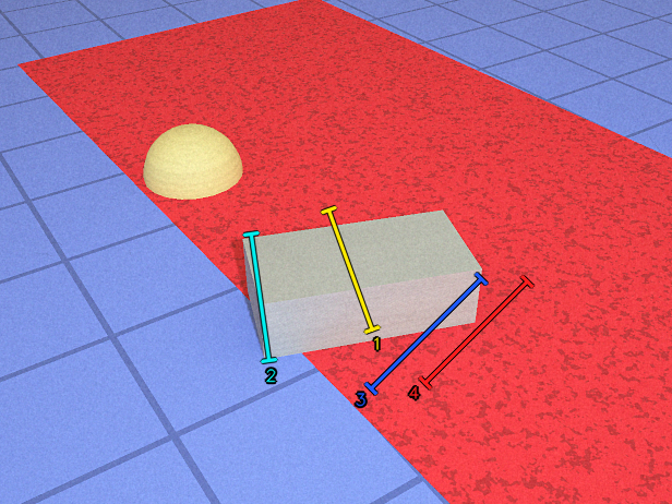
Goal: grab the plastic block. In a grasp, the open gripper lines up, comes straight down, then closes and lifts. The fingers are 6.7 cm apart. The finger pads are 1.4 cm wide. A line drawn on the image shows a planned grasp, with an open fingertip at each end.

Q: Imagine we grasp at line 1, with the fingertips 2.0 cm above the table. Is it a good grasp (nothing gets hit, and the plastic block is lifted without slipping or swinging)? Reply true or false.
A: true
